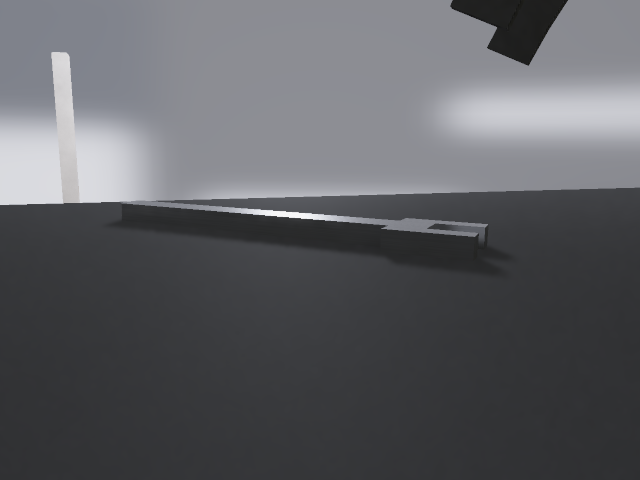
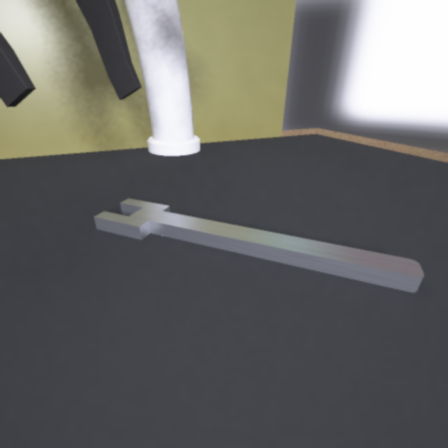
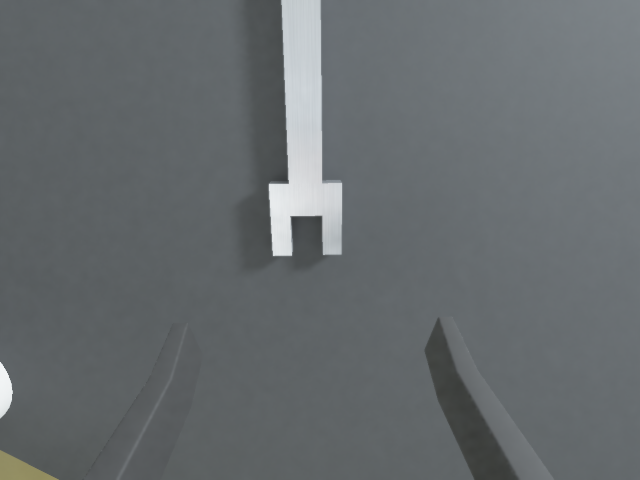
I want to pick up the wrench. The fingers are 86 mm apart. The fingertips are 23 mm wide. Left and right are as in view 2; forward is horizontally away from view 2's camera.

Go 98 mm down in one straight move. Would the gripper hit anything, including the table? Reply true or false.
true
